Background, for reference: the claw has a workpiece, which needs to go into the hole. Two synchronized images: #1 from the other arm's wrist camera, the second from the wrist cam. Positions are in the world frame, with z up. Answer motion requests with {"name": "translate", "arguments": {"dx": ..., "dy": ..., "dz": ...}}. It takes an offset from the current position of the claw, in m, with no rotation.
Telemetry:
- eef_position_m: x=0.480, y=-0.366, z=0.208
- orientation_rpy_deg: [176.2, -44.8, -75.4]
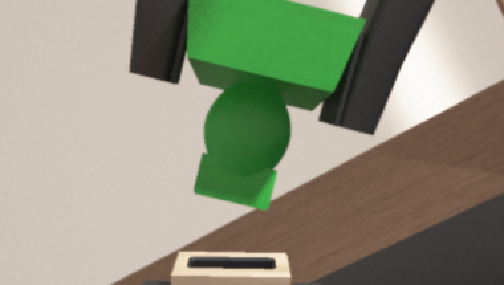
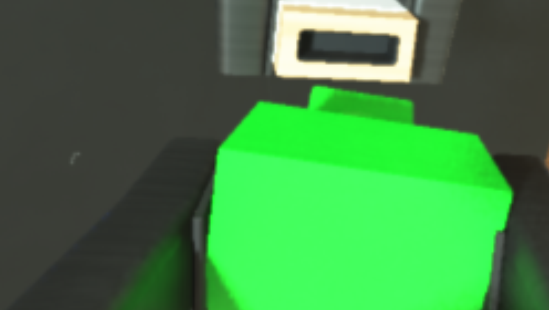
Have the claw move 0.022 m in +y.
{"name": "translate", "arguments": {"dx": 0.000, "dy": 0.022, "dz": 0.000}}
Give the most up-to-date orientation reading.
[176.2, -44.8, -75.4]
